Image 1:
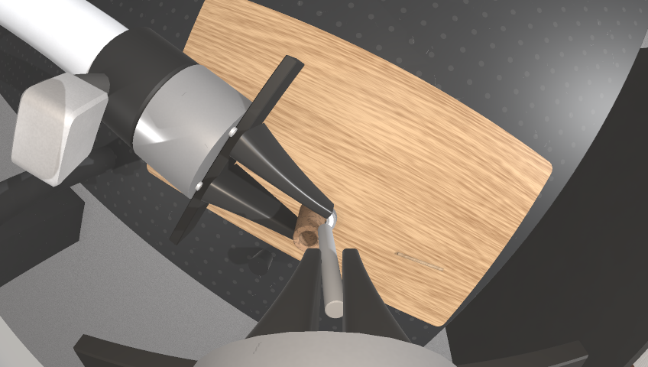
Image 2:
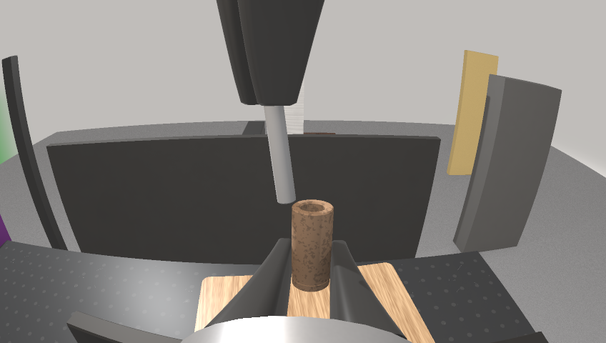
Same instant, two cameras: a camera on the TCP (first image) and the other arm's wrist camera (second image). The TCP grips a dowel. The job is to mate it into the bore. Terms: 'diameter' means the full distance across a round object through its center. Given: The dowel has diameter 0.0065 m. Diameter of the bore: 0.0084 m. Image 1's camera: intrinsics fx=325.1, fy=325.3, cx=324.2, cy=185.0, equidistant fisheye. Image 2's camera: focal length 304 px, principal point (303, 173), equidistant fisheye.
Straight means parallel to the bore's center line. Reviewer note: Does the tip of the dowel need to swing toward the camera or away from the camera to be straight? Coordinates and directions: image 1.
The tip needs to swing 6.5° toward the camera.

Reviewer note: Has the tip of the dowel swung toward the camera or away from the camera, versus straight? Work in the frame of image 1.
The tip has swung 6.5° away from the camera.

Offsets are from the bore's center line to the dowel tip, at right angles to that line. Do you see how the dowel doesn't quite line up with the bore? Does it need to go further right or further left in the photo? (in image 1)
It needs to go further left.

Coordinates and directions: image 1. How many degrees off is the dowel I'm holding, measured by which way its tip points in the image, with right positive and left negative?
-4.4°

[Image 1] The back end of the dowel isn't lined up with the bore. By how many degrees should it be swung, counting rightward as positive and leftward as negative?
-4.4°

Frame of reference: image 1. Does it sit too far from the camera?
No.

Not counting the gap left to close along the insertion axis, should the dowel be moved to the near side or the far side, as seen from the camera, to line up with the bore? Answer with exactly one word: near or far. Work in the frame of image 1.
far
